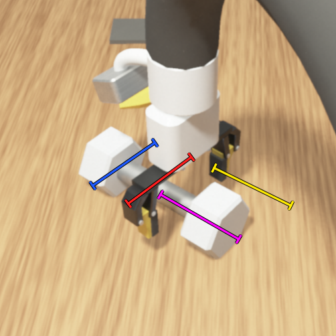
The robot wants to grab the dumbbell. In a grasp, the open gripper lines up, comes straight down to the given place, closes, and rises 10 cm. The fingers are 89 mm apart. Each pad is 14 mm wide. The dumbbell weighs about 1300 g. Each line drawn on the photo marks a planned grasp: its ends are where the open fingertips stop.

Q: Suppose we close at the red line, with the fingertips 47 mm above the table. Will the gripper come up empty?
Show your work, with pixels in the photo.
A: Open fingertips: (128, 203) and (191, 157)
Way in: clear.
Between the pads: nothing. They close 5 mm short of it.
Answer: Yes.
